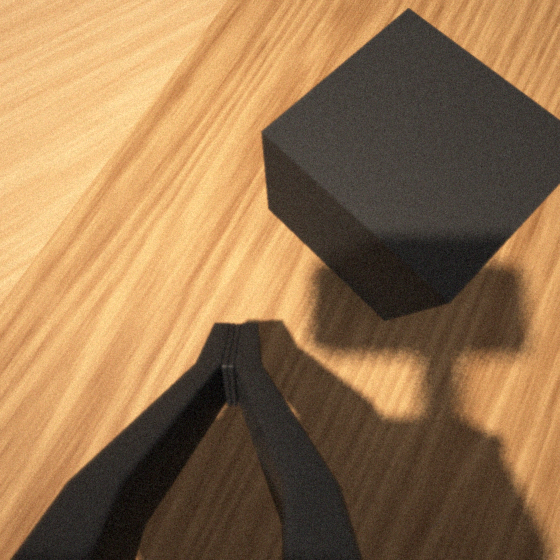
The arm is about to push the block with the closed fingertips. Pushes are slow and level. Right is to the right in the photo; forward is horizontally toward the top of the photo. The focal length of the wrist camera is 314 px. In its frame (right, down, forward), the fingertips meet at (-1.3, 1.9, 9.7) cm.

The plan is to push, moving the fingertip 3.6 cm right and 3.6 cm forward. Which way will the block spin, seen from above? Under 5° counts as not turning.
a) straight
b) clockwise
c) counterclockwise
a
